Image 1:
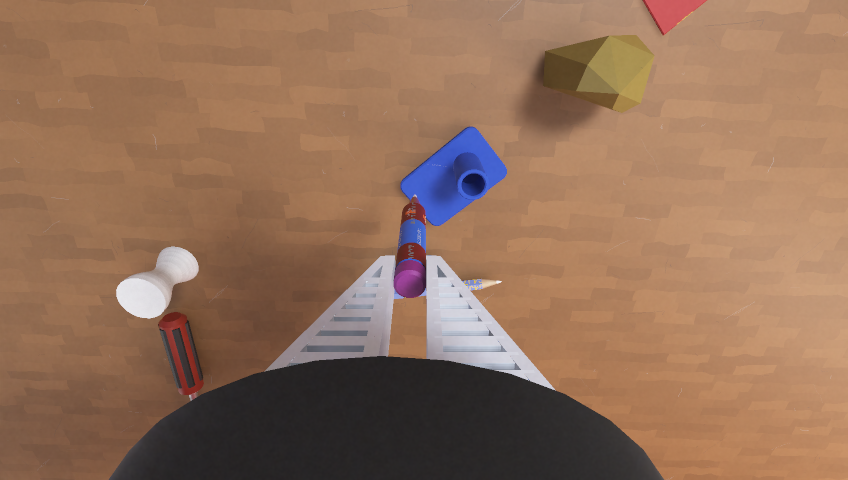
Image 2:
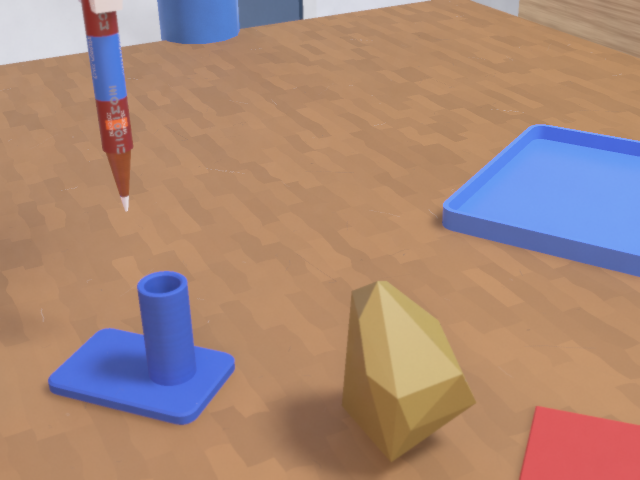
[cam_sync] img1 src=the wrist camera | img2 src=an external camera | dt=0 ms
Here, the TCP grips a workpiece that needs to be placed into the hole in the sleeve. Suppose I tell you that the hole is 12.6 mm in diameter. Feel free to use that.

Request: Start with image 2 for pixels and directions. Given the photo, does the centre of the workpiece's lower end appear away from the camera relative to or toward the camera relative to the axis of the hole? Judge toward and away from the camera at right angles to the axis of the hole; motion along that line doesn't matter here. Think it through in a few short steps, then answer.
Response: Image 2: leading end at (126, 210), hole at (162, 282)
Image 1: leading end at (414, 195), hole at (473, 185)
Let g be the gap along the axis, d the offset away from image 2's camera, and s the offset to the right in image 2
s ≈ -9.0 mm
In image 2 it looks 27.5 mm out along the axis: 0.87 g + 0.5 d + 0.01 s = 27.5
In image 1 it looks -29.2 mm across the axis (right is positive): -0.81 d + 0.59 s = -29.2
Solving: g = 14.8 mm, d = 29.5 mm
Answer: Away
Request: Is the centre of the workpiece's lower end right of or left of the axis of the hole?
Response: Left
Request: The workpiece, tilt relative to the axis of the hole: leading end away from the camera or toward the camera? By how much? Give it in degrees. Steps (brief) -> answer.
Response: If it were straight, the workpiece would be seen about 65° from end-on
It's seen about 65° from end-on
Its rear end leans 65 - 65 = 0°
Answer: 0 degrees
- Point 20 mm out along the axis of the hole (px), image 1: (477, 198)
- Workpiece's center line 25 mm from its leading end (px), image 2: (117, 146)
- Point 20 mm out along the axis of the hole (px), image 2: (155, 231)
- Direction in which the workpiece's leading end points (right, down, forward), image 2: [0.02, 0.88, 0.47]
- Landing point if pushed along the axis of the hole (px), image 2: (131, 246)
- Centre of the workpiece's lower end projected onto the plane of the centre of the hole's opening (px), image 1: (415, 186)
